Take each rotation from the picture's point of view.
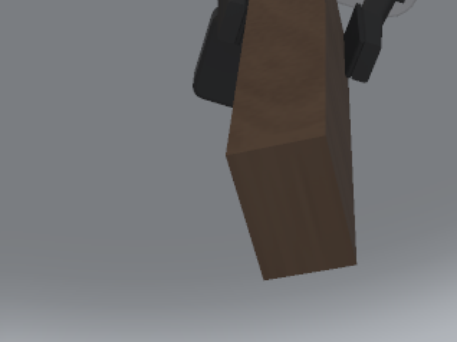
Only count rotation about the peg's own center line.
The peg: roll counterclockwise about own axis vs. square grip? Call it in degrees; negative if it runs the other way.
31
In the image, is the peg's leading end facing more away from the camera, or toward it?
Toward
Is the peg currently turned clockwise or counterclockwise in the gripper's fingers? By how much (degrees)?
31° counterclockwise
